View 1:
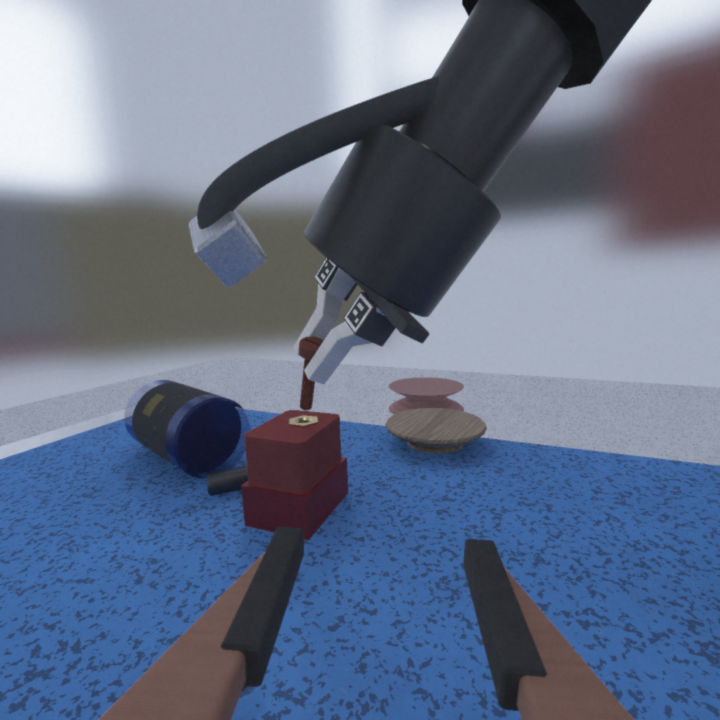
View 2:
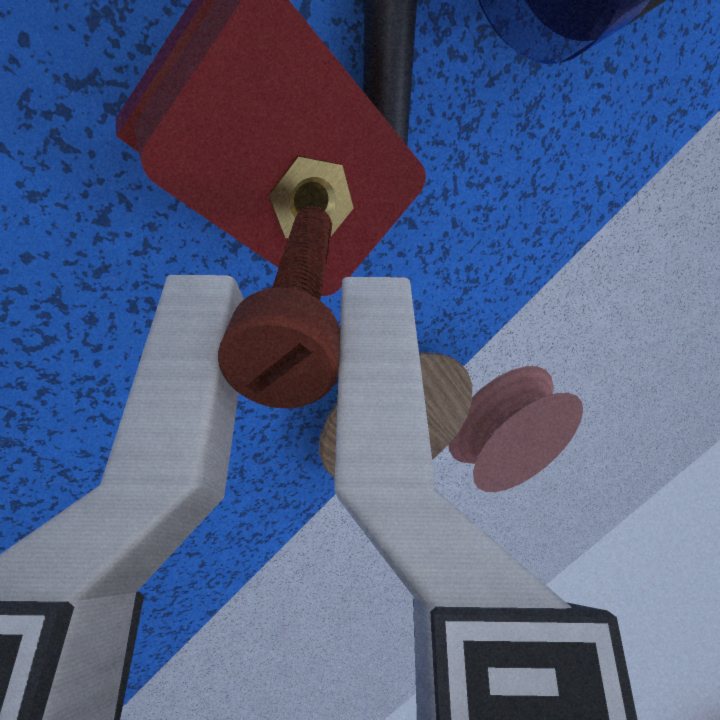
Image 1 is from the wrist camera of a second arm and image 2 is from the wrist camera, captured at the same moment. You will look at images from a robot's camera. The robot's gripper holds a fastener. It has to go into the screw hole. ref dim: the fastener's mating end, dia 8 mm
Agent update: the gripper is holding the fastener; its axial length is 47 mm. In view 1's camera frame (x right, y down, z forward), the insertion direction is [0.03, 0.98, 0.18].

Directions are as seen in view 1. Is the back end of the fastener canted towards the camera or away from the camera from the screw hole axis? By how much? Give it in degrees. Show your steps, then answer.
If it were straight, the fastener would be seen about 74° from end-on
It's seen about 50° from end-on
Its back end leans 74 - 50 = 24° towards the camera, so its tip points away from the camera
Answer: 24° towards
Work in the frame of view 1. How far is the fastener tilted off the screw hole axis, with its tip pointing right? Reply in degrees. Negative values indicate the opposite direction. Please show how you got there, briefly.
Tip at (305, 406)
30 mm back along its center line: (310, 367)
If it were straight, that would be at (303, 359)
The difference has a component of 6.3 px right
At about 1.67 px/mm, that's 6.3 / 1.67 = 3.8 mm
Its back end leans asin(3.8 / 30) = 7° that way, so its tip points left
Answer: -7
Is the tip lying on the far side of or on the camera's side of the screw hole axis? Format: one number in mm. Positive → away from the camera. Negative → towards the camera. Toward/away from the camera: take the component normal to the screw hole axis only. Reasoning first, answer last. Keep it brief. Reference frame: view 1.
View 1: tip at (305, 406), screw hole at (303, 420)
View 2: tip at (313, 223), screw hole at (313, 202)
Let g be the gap along the axis, d the offset away from view 1's camera, and s the offset to the right in view 1
s ≈ 2.0 mm
In view 1 it looks 8.3 mm out along the axis: 0.95 g + 0.31 d = 8.3
In view 2 it looks 2.8 mm out along the axis: 0.43 g + 0.77 d + 0.47 s = 2.8
Solving: g = 9.7 mm, d = -3.0 mm
Answer: -3.0
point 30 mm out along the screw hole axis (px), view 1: (300, 374)
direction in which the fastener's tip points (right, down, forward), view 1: [-0.15, 0.83, 0.53]
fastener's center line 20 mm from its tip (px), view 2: (302, 268)
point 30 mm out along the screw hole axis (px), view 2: (369, 253)
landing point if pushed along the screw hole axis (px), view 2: (299, 209)
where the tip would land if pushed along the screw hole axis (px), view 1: (306, 421)
